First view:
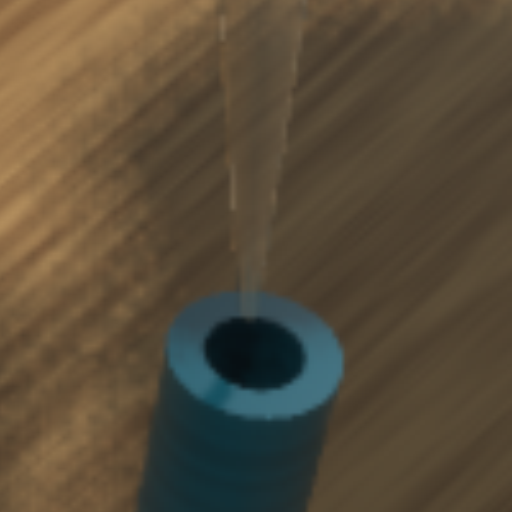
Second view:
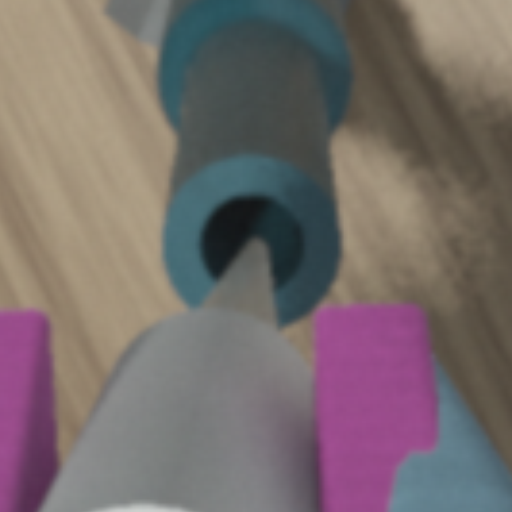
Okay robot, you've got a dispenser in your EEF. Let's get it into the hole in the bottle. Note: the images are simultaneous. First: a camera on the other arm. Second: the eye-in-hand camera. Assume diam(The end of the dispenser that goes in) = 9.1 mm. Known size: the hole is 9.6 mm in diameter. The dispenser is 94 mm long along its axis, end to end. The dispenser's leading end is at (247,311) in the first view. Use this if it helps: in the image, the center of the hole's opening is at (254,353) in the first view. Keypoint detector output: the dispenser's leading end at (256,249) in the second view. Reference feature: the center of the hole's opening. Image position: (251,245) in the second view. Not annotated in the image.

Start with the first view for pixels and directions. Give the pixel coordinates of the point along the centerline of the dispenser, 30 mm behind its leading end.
(258,78)
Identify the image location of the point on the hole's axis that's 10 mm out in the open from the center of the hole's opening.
(271,276)
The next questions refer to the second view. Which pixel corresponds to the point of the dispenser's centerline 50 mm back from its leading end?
(218,397)
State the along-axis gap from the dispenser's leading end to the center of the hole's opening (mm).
5.3 mm
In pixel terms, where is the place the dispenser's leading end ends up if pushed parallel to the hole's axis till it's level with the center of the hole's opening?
(256,230)
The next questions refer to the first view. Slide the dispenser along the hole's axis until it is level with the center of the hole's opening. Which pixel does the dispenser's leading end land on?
(239,352)
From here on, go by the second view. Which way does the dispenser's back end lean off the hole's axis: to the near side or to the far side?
Near side
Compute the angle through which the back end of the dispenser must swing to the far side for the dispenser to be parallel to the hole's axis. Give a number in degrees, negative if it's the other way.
8
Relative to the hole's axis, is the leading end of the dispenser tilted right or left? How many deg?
Right, 3 degrees
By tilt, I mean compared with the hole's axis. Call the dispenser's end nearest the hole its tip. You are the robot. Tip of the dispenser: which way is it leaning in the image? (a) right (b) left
a
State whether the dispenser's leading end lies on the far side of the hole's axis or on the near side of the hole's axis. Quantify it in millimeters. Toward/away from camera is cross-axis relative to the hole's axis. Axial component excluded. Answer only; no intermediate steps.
Near side, 1.4 mm
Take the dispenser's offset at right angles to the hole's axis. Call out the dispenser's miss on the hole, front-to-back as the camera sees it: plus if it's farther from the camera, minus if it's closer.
-1.4 mm
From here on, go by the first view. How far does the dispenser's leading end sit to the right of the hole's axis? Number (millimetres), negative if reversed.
-1.4
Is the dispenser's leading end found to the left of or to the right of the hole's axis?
Left
